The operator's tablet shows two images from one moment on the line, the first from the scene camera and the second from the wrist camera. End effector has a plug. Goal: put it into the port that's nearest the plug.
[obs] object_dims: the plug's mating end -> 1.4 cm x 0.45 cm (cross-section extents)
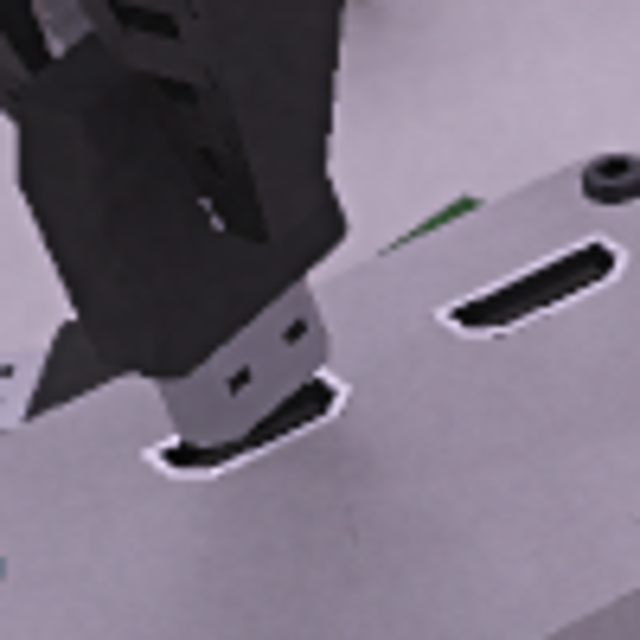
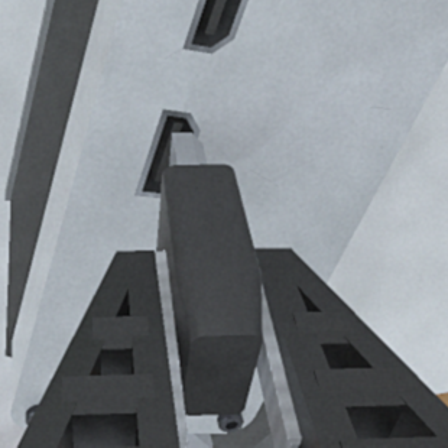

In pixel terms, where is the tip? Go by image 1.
(265, 394)

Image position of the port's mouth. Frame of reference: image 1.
(254, 428)

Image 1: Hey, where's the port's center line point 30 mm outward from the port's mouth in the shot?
(175, 78)

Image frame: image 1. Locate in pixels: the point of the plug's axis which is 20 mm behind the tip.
(174, 172)

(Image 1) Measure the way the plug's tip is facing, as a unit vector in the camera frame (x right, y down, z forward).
[0.21, 0.70, 0.69]

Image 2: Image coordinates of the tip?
(184, 167)

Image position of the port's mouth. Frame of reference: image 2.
(169, 156)

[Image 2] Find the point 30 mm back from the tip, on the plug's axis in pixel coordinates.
(218, 369)

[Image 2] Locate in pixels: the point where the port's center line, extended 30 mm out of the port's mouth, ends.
(223, 326)

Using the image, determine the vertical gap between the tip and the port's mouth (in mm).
3.3 mm

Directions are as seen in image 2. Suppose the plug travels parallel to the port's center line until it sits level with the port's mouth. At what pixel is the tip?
(179, 153)

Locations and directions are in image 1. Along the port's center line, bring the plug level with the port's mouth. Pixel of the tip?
(273, 431)

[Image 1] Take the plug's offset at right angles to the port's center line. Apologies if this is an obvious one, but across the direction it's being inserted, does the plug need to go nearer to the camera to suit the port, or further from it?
further

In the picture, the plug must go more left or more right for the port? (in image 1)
More left

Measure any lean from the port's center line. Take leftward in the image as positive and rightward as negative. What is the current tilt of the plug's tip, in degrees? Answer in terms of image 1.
-8.3°

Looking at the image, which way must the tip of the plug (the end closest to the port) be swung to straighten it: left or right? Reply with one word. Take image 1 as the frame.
left

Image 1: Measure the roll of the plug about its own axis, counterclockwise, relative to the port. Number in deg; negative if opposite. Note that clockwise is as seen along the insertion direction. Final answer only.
13.7
